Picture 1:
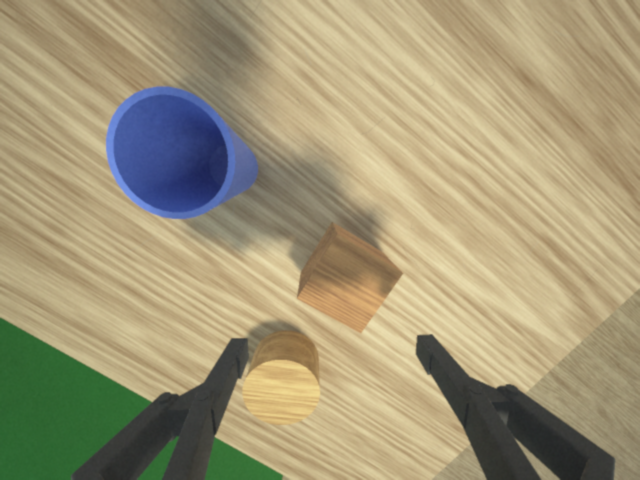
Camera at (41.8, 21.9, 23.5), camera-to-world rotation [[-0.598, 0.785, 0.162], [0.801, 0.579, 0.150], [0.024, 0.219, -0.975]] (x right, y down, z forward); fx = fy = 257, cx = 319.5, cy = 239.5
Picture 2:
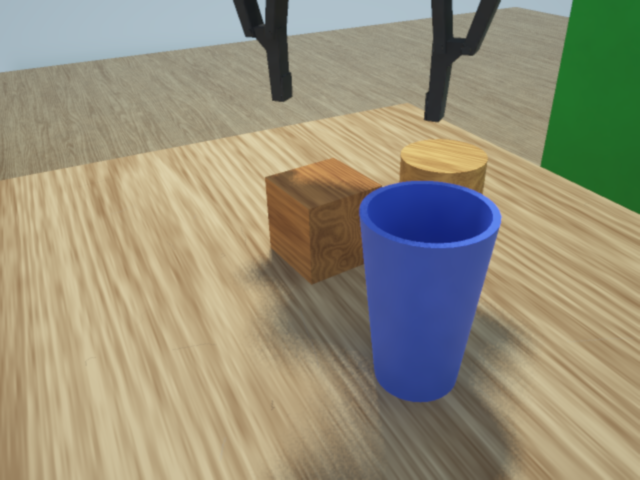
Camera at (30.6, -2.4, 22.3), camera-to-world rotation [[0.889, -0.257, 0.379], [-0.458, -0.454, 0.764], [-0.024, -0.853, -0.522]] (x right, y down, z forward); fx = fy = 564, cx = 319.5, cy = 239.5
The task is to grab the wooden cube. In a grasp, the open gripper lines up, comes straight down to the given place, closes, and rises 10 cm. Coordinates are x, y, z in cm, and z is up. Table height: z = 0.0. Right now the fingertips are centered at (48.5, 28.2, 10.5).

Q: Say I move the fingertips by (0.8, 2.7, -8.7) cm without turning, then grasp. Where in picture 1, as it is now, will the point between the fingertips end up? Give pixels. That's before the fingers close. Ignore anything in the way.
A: (343, 308)

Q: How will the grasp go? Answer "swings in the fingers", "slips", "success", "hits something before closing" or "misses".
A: slips

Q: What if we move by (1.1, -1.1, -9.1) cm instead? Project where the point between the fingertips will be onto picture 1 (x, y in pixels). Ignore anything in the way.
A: (308, 286)

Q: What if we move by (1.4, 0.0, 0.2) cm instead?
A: (317, 366)

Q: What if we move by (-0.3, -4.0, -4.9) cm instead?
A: (287, 273)

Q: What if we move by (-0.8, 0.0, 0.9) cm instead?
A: (342, 346)
